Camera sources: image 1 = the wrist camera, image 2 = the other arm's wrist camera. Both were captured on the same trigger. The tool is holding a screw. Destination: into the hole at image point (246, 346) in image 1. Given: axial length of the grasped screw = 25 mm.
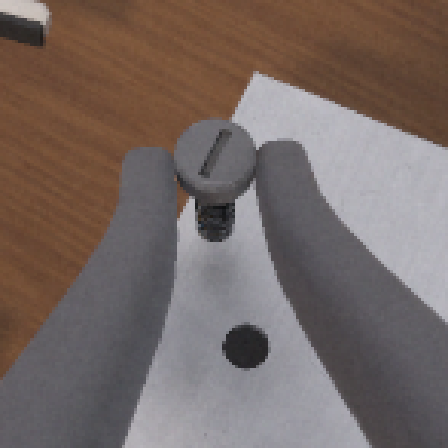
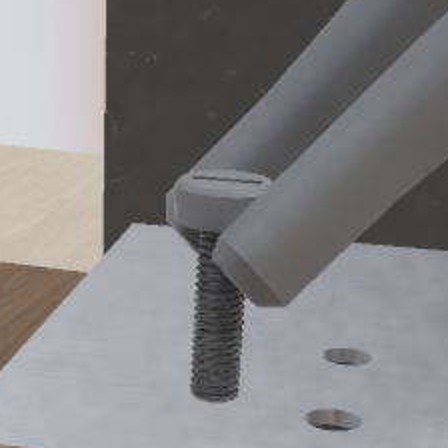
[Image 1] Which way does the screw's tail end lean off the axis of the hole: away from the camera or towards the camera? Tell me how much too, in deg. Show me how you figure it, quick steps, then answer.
Bottom at [215, 226]
20 mm back along its center line: [215, 170]
If it were straight, that would be at [215, 170]
The difference has a component of 0.0 px away from the camera
At about 6.41 px/mm, that's 0.0 / 6.41 = 0.0 mm
Its tail end leans asin(0.0 / 20) = 0° that way
Answer: 0°

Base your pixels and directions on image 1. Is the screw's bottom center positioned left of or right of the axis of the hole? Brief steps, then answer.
Bottom at [215, 226], hole at [246, 346]
Gap along the axis ≈ 6.5 mm
Pushed straight in, it lands at [214, 241]
Its miss has a component of 36.1 px left
Scale that way ≈ 6.26 px/mm
Offset = 36.1 / 6.26 = 5.8 mm
Answer: Left

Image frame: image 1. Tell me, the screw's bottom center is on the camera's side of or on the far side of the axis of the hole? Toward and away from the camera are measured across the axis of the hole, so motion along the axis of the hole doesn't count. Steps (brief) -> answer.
Image 1: bottom at [215, 226], hole at [246, 346]
Image 2: bottom at [214, 394], hole at [332, 419]
Let g be the gap along the axis, d the offset away from image 1's camera, and s the offset to the right in image 1
s ≈ -5.8 mm
In image 1 it looks 18.3 mm out along the axis: 0.29 g + 0.96 d + 0.06 s = 18.3
In image 2 it looks 1.7 mm out along the axis: 0.93 g - 0.13 d + 0.35 s = 1.7
Solving: g = 6.5 mm, d = 17.5 mm
Answer: Far side
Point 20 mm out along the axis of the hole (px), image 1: [250, 305]
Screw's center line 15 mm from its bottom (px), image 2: [221, 272]
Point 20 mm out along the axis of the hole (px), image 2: [349, 267]
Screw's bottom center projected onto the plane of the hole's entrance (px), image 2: [211, 443]
